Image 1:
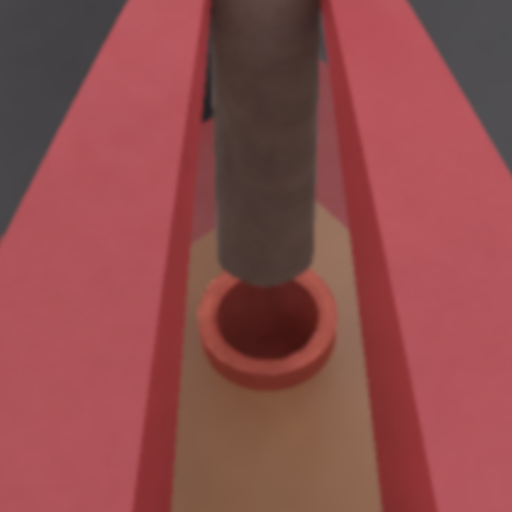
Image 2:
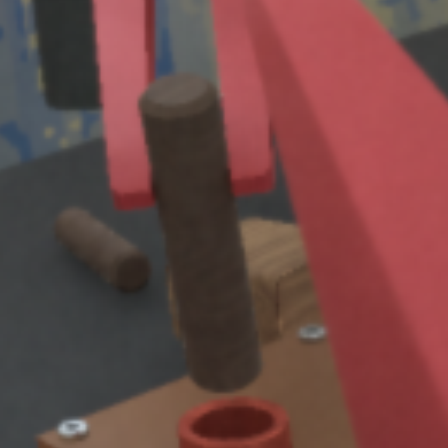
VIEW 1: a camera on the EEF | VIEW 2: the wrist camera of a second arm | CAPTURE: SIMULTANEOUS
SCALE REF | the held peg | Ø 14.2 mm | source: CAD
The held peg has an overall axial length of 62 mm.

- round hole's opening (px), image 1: [267, 313]
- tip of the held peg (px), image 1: [265, 262]
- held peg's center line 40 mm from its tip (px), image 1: [265, 17]
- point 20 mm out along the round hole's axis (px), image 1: [263, 239]
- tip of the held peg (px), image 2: [226, 373]
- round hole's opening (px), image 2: [232, 419]
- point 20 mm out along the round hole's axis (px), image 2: [219, 317]
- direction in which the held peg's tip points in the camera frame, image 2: [0.18, 0.91, 0.37]
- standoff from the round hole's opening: 10.1 mm
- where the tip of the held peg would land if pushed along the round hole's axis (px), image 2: [232, 425]
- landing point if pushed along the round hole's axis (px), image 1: [267, 298]

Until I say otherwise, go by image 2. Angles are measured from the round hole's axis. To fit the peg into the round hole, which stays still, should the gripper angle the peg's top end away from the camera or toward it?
Angle the top end 17 degrees away from the camera.

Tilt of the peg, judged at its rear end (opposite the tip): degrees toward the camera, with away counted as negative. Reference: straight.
17°

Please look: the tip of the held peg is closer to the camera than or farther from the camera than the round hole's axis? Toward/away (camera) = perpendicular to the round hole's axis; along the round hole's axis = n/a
closer

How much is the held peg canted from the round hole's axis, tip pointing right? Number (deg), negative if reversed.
2

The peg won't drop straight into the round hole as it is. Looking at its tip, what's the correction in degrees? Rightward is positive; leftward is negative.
-2°
